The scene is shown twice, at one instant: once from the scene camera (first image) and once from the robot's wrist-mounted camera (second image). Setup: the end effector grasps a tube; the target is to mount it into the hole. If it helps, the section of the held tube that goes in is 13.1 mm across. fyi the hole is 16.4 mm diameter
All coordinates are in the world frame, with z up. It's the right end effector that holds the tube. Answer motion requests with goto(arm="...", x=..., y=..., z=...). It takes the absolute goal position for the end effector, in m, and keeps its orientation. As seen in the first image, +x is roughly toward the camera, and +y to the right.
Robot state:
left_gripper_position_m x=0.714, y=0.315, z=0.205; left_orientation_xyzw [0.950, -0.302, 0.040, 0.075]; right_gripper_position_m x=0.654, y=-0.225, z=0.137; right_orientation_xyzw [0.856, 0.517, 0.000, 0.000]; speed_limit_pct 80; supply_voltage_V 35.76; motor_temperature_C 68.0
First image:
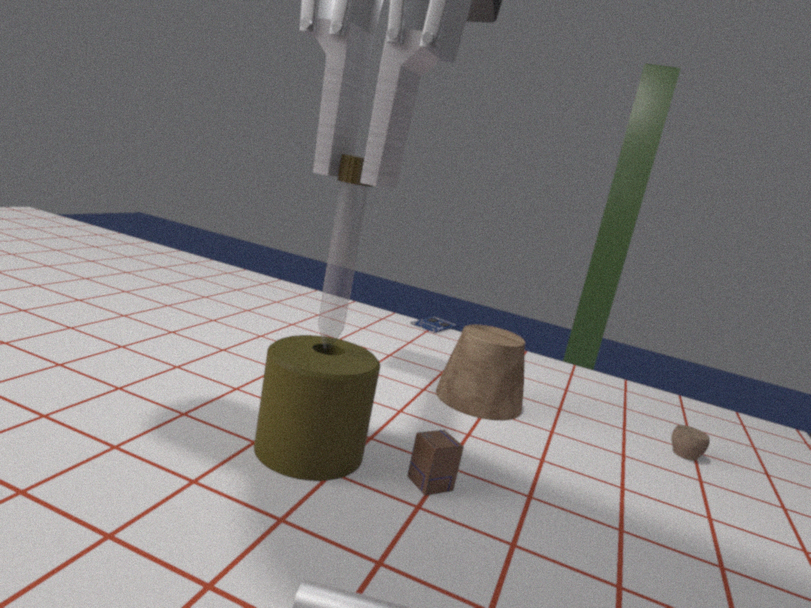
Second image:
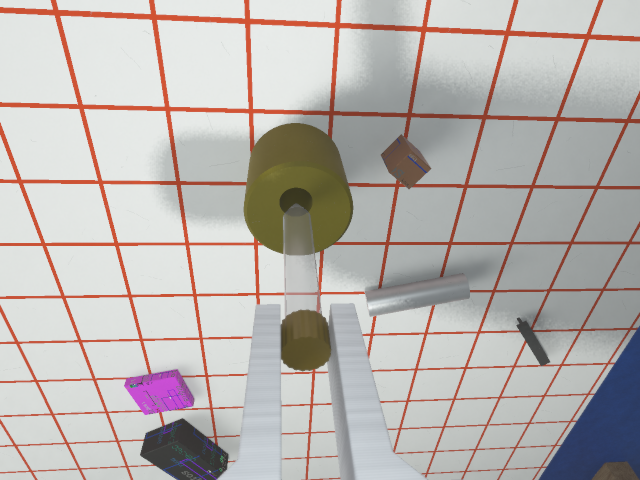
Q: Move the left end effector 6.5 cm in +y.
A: goto(arm="left", x=0.714, y=0.380, z=0.205)
